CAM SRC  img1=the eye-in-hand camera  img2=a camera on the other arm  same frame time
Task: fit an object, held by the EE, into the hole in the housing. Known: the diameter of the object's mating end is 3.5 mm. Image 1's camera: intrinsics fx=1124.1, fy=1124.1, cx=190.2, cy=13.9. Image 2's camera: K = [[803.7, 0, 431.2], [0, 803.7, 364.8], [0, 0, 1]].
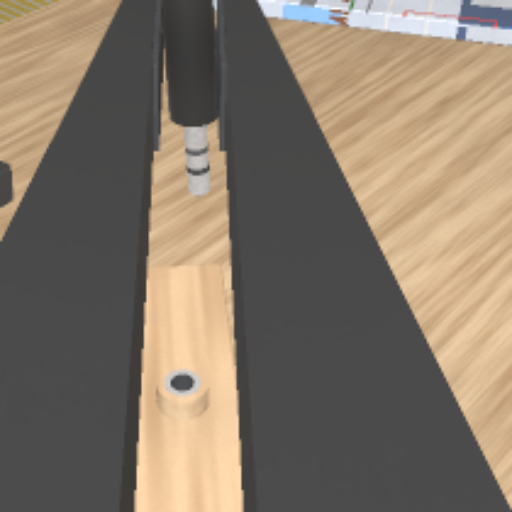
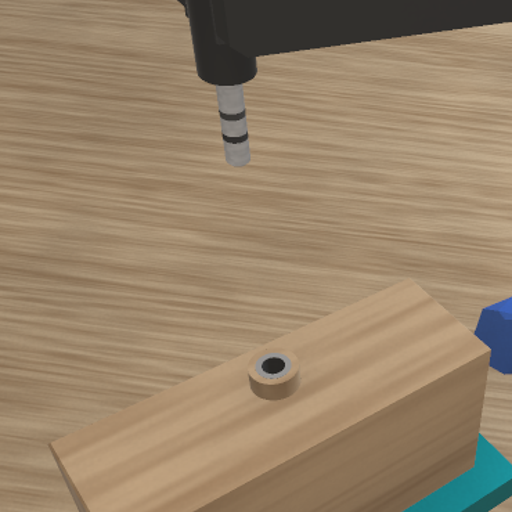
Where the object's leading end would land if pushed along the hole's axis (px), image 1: (201, 382)
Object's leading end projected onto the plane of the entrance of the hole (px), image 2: (265, 354)
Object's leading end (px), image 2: (238, 162)
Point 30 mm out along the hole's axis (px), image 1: (179, 239)
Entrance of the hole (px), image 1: (182, 382)
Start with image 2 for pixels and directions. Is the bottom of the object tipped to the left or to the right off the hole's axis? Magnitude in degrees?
0.7° left
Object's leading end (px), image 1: (199, 191)
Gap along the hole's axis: 39.3 mm
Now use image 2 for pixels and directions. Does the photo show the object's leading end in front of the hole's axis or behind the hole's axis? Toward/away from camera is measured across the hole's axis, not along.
Behind
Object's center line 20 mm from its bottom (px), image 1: (192, 79)
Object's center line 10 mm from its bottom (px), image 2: (230, 98)
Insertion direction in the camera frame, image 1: [0.01, 0.90, 0.43]
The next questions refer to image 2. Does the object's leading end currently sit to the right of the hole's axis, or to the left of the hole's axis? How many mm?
1.1 mm left
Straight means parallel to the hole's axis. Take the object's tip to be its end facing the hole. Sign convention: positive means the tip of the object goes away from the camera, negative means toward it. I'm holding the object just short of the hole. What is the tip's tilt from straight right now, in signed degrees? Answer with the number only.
2.6
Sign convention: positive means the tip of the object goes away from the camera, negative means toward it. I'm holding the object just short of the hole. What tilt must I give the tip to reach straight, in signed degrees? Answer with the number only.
-2.6
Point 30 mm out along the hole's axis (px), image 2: (255, 226)
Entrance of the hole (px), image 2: (273, 365)
